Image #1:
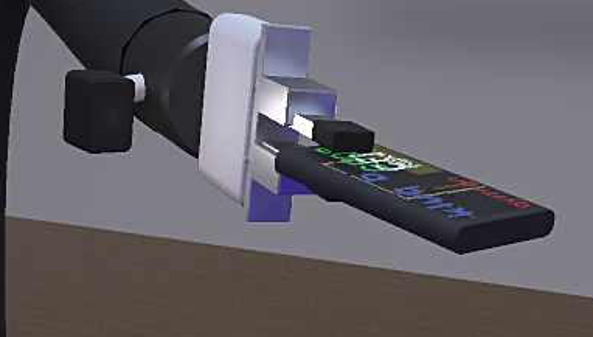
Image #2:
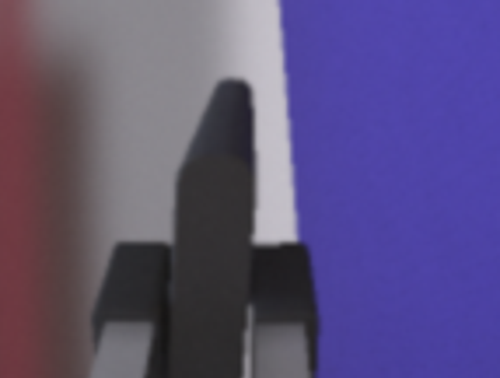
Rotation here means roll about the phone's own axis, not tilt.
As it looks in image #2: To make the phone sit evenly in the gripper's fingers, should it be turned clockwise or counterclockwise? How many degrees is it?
counterclockwise, 4°
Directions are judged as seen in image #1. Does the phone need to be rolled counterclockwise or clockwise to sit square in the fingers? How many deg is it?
clockwise, 4°
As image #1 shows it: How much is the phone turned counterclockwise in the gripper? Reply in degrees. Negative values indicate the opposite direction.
4
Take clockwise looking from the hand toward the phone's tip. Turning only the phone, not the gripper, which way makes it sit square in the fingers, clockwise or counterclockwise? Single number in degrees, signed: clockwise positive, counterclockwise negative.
-4
